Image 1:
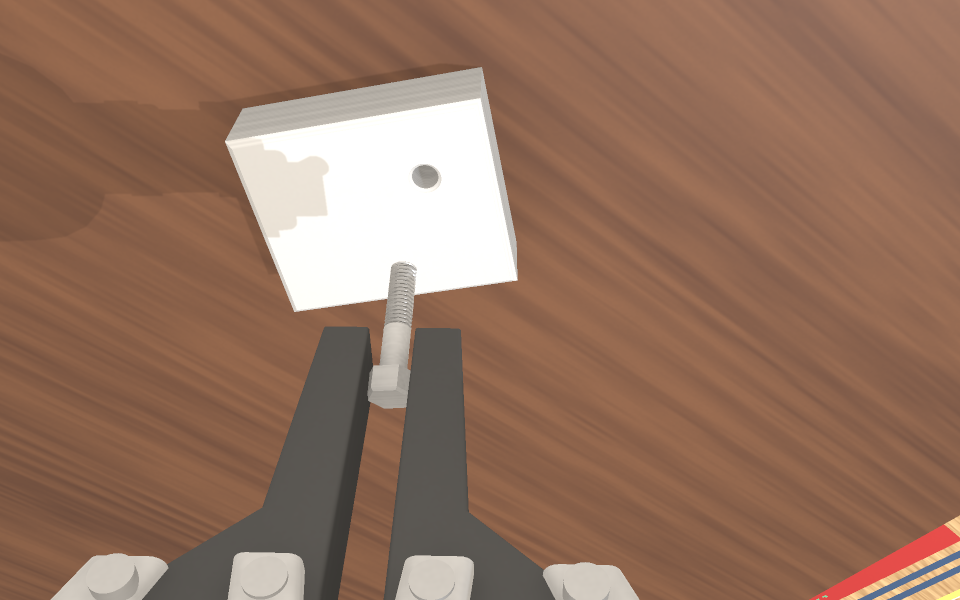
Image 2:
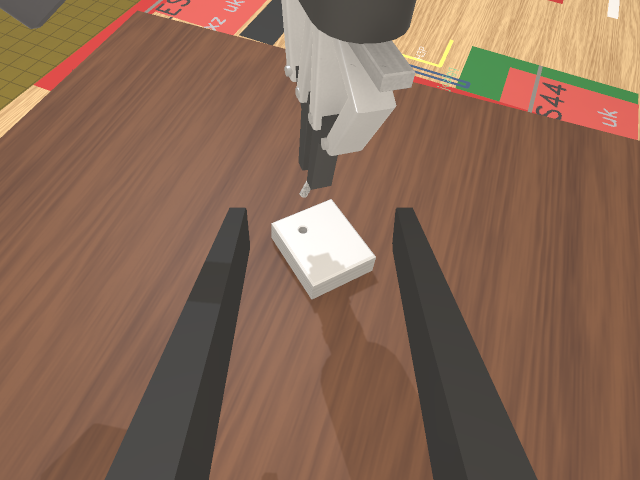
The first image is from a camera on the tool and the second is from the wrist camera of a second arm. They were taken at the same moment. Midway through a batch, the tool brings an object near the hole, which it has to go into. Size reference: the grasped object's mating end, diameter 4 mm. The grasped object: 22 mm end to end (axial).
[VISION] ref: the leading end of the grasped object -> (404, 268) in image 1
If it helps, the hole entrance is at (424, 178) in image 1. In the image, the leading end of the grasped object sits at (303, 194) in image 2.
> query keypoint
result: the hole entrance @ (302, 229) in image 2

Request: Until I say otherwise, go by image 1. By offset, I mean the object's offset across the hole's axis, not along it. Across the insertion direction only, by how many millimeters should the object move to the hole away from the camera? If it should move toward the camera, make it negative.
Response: +1.4 mm

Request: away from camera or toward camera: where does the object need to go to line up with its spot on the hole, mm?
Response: away from camera, 1.4 mm

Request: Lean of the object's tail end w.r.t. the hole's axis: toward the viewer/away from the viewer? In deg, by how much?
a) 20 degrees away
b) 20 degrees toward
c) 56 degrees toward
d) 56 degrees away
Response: a

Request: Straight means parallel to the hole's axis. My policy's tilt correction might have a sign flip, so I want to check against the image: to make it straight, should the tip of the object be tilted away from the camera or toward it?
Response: The tip should be tilted away from the camera.
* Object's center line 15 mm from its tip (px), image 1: (394, 356)
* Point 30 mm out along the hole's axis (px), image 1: (410, 277)
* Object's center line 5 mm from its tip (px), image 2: (307, 187)
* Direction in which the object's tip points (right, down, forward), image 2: [-0.40, 0.62, 0.68]
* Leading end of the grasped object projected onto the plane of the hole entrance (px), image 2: (300, 231)
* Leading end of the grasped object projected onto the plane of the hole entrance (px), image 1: (419, 170)
